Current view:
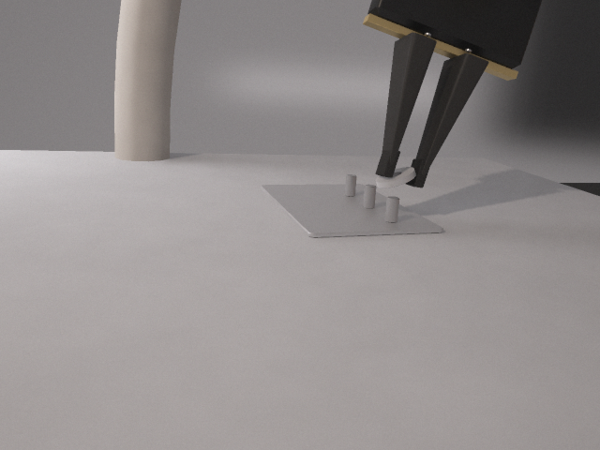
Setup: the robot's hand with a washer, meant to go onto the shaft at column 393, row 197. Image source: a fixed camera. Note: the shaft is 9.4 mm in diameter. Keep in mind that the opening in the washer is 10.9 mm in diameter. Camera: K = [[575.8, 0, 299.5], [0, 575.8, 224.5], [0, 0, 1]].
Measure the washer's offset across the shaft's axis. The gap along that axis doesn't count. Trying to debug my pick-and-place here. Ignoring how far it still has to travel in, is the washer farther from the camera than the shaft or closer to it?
Farther
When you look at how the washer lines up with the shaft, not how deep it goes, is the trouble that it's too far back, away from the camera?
Yes
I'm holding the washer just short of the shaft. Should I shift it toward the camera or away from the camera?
I should shift it toward the camera.
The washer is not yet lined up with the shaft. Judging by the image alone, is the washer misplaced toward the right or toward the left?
Toward the right
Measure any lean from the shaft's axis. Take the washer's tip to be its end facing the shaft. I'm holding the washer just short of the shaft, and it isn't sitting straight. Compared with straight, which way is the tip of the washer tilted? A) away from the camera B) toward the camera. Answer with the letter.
A
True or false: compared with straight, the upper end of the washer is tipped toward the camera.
True
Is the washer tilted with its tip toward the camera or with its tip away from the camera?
It's tilted 7° with its tip away from the camera.
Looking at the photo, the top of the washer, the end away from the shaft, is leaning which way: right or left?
left
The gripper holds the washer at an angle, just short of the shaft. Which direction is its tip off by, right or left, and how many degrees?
Right, 21 degrees
